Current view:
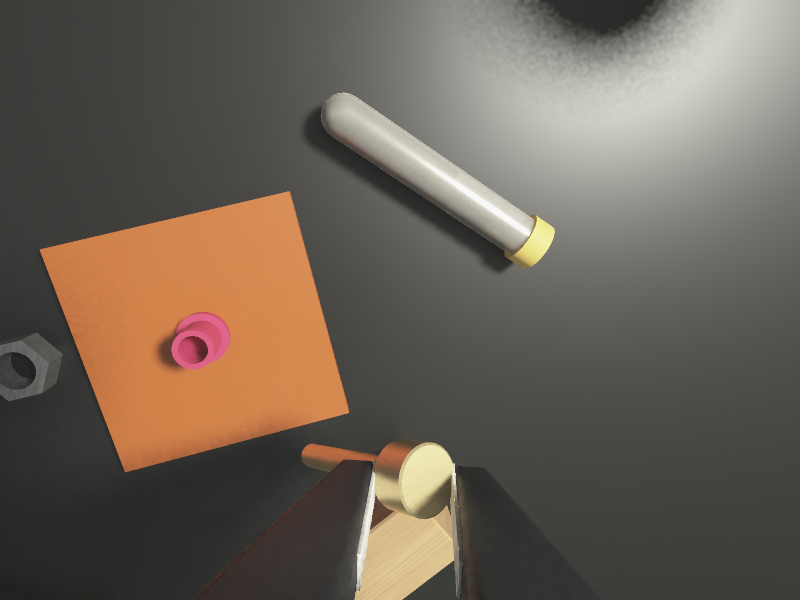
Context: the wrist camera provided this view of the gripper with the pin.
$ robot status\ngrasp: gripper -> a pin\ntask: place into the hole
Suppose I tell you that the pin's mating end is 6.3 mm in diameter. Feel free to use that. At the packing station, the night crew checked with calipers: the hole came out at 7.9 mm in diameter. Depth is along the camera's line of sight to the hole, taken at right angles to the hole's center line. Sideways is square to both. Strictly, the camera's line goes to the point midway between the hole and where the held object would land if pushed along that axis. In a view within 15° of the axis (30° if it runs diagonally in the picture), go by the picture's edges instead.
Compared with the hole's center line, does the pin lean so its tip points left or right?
Left

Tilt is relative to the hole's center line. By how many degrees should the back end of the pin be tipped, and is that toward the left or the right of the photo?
22°, toward the left.

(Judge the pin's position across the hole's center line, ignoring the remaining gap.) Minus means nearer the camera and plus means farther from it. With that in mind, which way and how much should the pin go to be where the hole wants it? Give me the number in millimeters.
-16 mm

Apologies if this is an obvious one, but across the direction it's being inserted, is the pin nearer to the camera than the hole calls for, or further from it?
further

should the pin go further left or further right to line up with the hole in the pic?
further left

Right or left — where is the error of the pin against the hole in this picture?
Right

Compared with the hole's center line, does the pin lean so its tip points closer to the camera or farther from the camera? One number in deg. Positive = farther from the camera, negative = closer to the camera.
29

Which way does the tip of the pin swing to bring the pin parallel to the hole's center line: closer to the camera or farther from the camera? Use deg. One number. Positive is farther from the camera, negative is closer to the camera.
-29

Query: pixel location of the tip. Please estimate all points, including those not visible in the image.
(311, 455)

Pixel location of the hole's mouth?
(192, 350)

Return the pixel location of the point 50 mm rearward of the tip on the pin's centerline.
(428, 480)

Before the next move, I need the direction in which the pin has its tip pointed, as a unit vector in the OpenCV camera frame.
[-0.60, 0.12, 0.79]

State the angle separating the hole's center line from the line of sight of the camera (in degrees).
21 degrees

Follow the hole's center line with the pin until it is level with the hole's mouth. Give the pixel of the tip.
(312, 443)
